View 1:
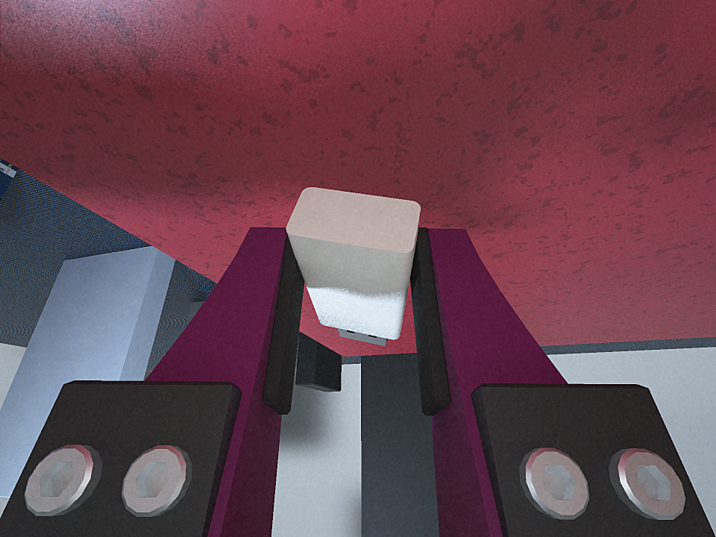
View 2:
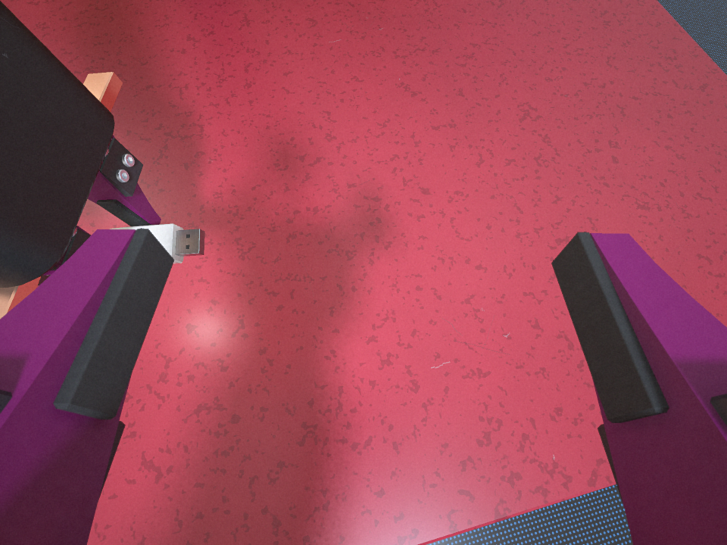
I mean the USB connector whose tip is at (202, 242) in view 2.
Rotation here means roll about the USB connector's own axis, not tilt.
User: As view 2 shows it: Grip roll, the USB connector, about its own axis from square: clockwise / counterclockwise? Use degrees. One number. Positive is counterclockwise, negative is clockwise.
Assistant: 13
